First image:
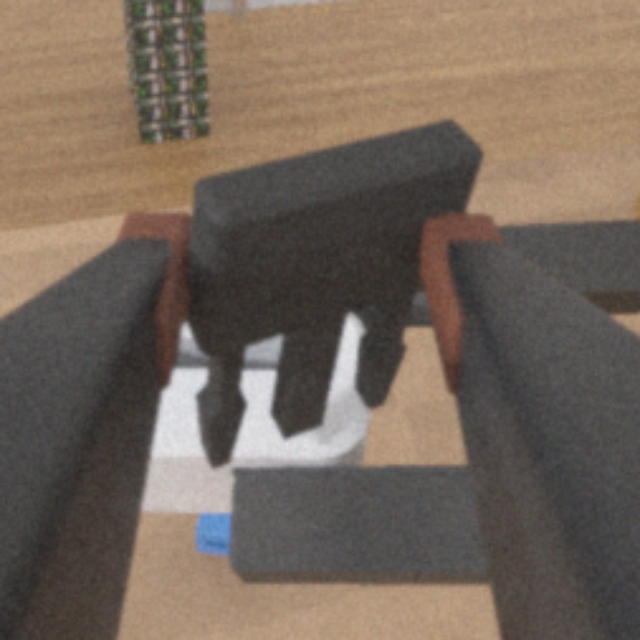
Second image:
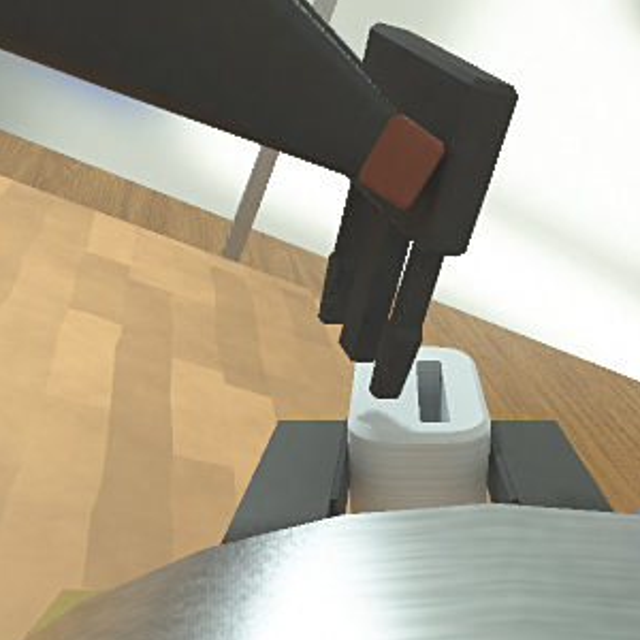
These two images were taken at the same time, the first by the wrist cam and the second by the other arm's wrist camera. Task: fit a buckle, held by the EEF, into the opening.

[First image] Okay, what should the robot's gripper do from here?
Tilt the buckle's tail end 9° left and 15° towards the camera, pivoting on its tip. Twist it 26° clockwise, as seen from its tail end. Shift the buckle 7 mm left and 15 mm away from the camera. Then slide it straight in.

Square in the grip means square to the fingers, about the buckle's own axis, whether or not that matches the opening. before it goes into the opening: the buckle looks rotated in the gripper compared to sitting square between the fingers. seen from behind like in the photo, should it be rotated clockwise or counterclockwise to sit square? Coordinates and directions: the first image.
clockwise

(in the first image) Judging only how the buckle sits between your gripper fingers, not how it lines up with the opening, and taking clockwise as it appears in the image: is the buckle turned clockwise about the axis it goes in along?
No
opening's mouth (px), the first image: (240, 353)
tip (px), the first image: (295, 421)
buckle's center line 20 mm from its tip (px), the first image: (313, 331)
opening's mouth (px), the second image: (431, 388)
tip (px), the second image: (356, 354)
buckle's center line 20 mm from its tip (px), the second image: (385, 247)
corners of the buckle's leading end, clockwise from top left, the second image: (316, 315), (340, 316), (400, 398), (374, 398)
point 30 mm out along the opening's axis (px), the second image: (434, 229)
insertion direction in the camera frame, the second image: [0.00, 0.89, 0.45]
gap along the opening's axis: 10 mm
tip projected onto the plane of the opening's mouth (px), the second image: (357, 407)
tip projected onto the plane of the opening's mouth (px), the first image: (295, 444)

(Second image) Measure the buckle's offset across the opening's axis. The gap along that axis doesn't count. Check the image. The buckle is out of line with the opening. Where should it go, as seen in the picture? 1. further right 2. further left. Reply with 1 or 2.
1
